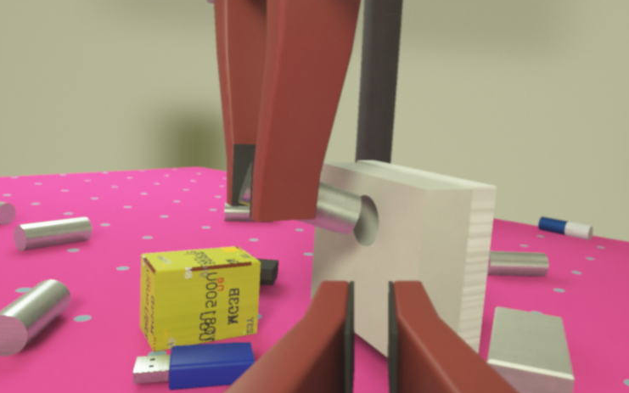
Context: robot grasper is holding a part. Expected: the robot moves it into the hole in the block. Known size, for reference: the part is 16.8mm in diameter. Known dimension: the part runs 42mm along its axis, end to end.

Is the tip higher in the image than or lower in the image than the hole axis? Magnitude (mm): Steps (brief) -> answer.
Tip at (351, 214), hole at (364, 220)
Gap along the axis ≈ 7.9 mm
Pushed straight in, it lands at (369, 214)
Its miss has a component of 6.3 px toward the top of the picture
Scale that way ≈ 2.51 px/mm
Offset = 6.3 / 2.51 = 2.5 mm
So: higher, 2.5 mm

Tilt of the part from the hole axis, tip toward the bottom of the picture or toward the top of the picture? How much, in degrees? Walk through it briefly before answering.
Tip at (351, 214)
30 mm back along its center line: (278, 191)
If it were straight, that would be at (279, 217)
The difference has a component of 27.2 px toward the top of the picture
At about 2.75 px/mm, that's 27.2 / 2.75 = 9.9 mm
Its tail end leans asin(9.9 / 30) = 19° that way, so its tip points toward the bottom of the picture
So: down, 19°

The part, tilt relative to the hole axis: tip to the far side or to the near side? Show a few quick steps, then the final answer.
If it were straight, the part would be seen about 60° from end-on
It's seen about 71° from end-on
Its tail end leans 71 - 60 = 11° to the far side, so its tip points to the near side
So: near side

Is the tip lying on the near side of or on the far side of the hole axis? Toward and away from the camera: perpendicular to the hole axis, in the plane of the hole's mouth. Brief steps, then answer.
Tip at (351, 214), hole at (364, 220)
Gap along the axis ≈ 7.9 mm
Pushed straight in, it lands at (369, 214)
Its miss has a component of 4.6 px to the near side
Scale that way ≈ 1.31 px/mm
Offset = 4.6 / 1.31 = 3.5 mm
So: near side
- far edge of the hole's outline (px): (351, 221)
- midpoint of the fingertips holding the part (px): (269, 210)
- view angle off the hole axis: 59°
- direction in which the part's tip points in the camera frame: [0.89, 0.31, 0.34]
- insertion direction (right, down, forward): [0.85, -0.01, 0.53]
